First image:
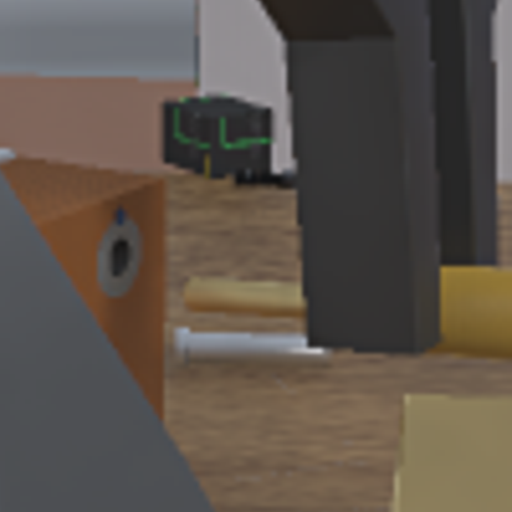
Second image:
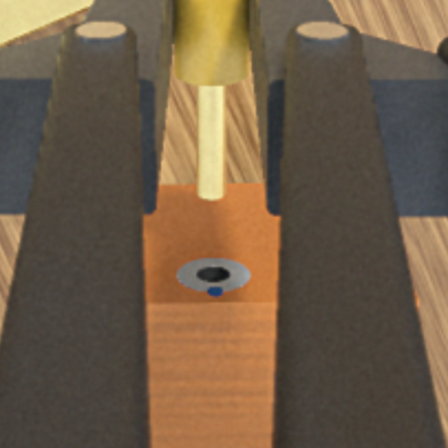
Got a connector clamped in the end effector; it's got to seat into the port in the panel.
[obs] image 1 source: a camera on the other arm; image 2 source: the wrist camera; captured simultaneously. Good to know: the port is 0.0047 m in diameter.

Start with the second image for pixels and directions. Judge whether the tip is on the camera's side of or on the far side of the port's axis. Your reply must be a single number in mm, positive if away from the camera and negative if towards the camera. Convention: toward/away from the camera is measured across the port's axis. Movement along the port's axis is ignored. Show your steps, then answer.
The second image: tip at [211, 196], port at [213, 274]
The first image: tip at [188, 293], port at [119, 257]
Let g be the gap along the axis, d the offset away from the second image's camera, and s the offset to the right in the second image
s ≈ -0.3 mm
In the second image it looks 10.2 mm out along the axis: 0.9 g + 0.44 d = 10.2
In the first image it looks 2.8 mm across the axis (down is positive): 0.96 d + 0.29 s = 2.8
Solving: g = 9.9 mm, d = 3.0 mm
So: 3.0
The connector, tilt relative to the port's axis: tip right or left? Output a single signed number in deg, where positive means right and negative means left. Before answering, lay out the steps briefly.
Tip at [211, 196]
20 mm back along its center line: [211, 58]
If it were straight, that would be at [210, 53]
The difference has a component of 0.6 px right
At about 7.51 px/mm, that's 0.6 / 7.51 = 0.1 mm
Its tail end leans asin(0.1 / 20) = 0° that way
So: 0
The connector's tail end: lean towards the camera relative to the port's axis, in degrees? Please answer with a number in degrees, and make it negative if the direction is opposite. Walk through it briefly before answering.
If it were straight, the connector would be seen about 68° from end-on
It's seen about 62° from end-on
Its tail end leans 68 - 62 = 6° towards the camera, so its tip points away from the camera
So: 6
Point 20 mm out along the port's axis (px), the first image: [264, 282]
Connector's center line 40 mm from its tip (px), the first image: [504, 314]
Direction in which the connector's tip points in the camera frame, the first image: [-0.77, 0.02, 0.64]
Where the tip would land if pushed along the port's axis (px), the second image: [211, 264]
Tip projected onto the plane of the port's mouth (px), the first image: [119, 281]
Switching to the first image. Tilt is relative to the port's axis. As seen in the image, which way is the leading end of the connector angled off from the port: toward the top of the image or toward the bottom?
bottom
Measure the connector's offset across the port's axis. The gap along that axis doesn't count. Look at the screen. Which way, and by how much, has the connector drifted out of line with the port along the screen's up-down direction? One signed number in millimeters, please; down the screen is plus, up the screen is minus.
+2.8 mm
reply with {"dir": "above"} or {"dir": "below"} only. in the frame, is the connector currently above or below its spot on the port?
{"dir": "below"}
